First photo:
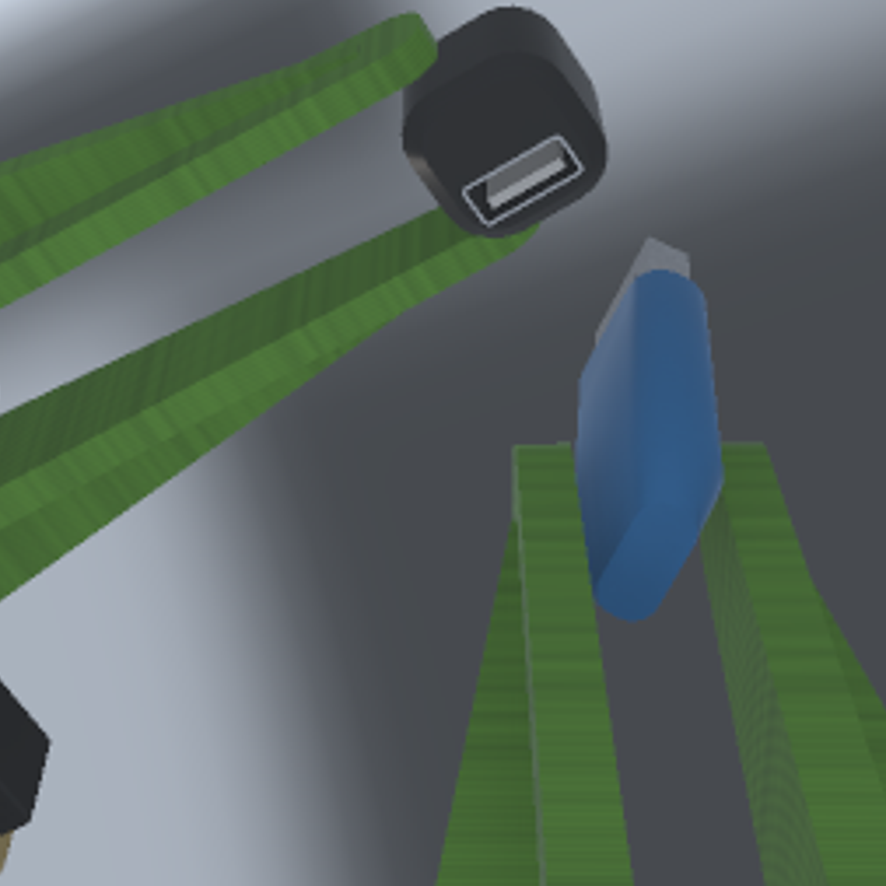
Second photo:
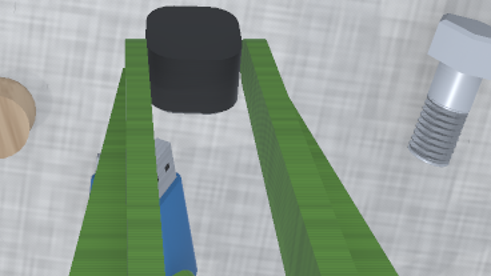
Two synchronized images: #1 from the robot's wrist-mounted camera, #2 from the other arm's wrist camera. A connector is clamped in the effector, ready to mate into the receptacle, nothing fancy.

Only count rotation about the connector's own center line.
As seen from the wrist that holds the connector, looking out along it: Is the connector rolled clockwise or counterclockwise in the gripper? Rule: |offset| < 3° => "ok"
Clockwise
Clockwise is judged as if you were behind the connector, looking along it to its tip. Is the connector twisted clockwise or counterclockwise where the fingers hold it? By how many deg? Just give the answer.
Clockwise, 25°
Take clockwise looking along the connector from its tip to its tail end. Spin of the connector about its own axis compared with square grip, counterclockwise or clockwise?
Counterclockwise
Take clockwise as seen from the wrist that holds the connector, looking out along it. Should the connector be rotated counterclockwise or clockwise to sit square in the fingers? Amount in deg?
Counterclockwise, 25°
